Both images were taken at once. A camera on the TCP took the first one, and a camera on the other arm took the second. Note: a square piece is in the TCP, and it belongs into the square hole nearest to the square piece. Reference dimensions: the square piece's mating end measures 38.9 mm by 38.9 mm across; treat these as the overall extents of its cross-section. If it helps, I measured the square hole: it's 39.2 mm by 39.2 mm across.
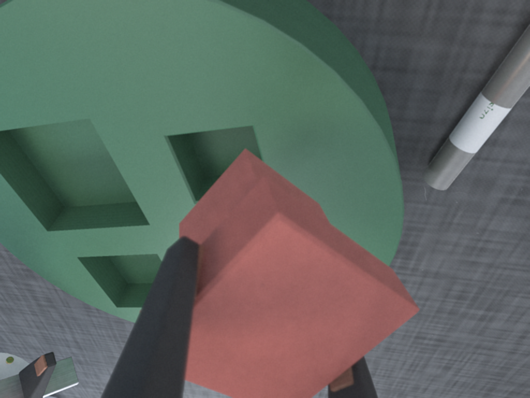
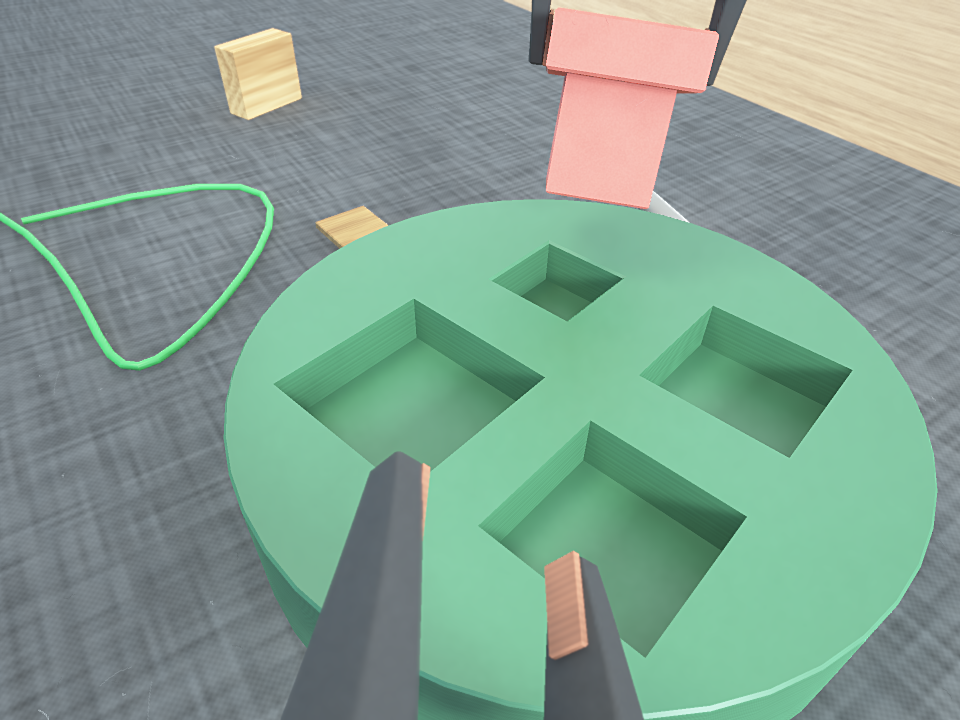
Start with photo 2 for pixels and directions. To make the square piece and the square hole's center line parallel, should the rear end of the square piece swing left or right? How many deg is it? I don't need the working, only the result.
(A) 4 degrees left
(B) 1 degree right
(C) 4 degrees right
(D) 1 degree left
A
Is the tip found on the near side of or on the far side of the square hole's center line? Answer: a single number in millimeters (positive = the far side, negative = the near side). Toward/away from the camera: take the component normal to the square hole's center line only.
+16
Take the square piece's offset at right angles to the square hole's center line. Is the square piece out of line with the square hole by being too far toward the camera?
No
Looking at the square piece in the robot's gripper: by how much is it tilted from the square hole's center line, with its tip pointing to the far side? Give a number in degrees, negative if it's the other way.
-21
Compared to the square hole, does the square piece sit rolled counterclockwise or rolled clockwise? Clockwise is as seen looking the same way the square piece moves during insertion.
counterclockwise
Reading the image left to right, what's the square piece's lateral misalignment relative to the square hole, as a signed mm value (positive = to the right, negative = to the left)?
+10 mm
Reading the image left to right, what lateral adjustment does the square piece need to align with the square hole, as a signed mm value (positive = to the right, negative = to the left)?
-10 mm
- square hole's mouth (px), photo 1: [221, 168]
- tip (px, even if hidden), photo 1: [250, 212]
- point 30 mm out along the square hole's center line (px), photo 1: [205, 213]
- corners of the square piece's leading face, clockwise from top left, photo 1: [245, 150], [315, 203], [254, 264], [182, 221]
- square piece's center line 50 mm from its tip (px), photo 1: [275, 306]
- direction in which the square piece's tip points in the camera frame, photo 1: [-0.18, -0.51, 0.84]
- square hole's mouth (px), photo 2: [557, 277]
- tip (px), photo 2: [593, 194]
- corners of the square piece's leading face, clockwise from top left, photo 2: [547, 181], [633, 195], [645, 209], [547, 193]
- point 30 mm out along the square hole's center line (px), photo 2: [564, 214]
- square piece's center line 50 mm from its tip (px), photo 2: [621, 59]
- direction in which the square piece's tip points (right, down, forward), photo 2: [-0.15, 0.91, 0.38]
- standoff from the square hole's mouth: 31 mm
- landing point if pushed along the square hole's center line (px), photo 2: [584, 258]
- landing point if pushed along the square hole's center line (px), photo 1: [261, 164]
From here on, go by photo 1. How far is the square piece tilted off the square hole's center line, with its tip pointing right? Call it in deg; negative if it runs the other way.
-14
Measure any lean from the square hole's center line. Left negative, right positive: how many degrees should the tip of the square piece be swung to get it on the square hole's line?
14°
